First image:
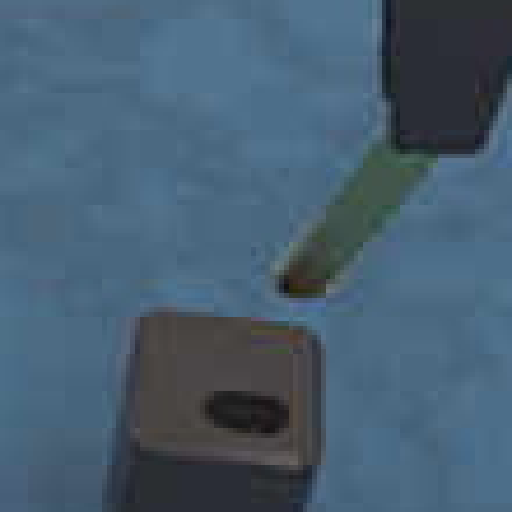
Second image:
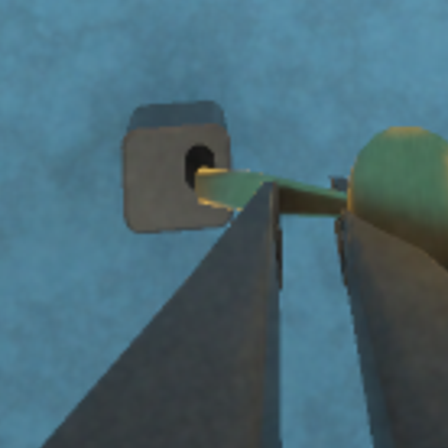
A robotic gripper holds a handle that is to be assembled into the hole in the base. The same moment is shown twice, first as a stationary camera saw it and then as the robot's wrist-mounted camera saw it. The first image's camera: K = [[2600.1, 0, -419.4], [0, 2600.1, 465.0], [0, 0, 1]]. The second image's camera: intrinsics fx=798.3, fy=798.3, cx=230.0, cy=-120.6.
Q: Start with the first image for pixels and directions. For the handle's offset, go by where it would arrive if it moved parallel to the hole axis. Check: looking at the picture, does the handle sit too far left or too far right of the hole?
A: Too far right
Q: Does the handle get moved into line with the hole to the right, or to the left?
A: left
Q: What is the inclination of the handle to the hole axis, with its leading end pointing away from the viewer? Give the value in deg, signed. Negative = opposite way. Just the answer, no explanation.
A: 17
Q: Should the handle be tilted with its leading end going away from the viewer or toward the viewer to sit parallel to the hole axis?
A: Toward
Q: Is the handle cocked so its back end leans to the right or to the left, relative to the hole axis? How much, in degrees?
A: Right, 13°
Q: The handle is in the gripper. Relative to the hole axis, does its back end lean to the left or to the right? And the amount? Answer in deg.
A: Right, 13°
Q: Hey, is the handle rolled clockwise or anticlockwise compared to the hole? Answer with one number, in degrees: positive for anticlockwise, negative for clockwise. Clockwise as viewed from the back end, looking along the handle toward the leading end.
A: -1
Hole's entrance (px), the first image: (246, 412)
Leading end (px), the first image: (292, 291)
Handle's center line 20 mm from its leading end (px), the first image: (339, 234)
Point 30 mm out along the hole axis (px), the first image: (277, 284)
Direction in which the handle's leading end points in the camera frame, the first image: [-0.11, 0.38, 0.92]
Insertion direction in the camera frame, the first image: [0.02, 0.67, 0.74]
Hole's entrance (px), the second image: (200, 168)
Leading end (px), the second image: (199, 184)
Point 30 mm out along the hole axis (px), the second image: (202, 196)
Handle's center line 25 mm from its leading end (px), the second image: (231, 189)
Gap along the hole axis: 0.028 m
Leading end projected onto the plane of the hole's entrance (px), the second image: (198, 159)
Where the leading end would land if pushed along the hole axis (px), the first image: (262, 411)
